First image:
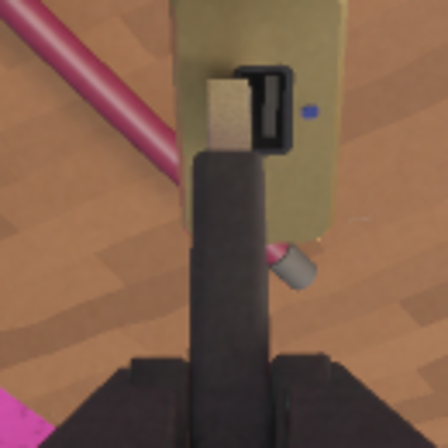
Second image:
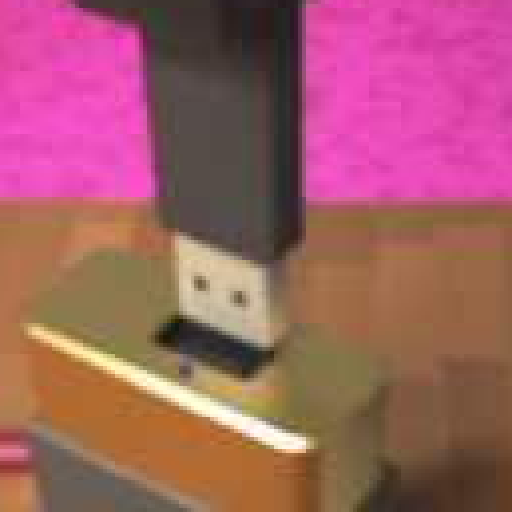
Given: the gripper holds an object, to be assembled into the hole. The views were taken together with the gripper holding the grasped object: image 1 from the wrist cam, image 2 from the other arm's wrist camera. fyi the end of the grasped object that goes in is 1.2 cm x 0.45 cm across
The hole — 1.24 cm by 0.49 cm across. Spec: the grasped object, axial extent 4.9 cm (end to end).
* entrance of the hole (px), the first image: x=262, y=111
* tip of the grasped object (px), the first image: x=228, y=116
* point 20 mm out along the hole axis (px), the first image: x=270, y=250
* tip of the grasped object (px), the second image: x=233, y=322
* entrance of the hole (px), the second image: x=213, y=345
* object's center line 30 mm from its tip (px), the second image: x=220, y=74
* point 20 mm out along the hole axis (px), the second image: x=202, y=193
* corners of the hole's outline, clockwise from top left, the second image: x=156, y=338, x=181, y=315, x=270, y=352, x=246, y=377
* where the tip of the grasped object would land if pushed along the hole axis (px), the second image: x=234, y=328
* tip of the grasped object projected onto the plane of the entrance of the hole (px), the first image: x=228, y=110
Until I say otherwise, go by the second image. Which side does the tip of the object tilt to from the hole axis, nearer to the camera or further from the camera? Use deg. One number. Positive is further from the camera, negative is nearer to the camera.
-1
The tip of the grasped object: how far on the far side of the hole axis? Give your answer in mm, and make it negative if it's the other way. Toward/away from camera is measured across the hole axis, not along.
2.9
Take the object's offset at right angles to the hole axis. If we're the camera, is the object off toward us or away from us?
away from us
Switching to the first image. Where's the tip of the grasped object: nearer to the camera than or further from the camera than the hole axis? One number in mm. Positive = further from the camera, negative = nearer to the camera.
-0.4
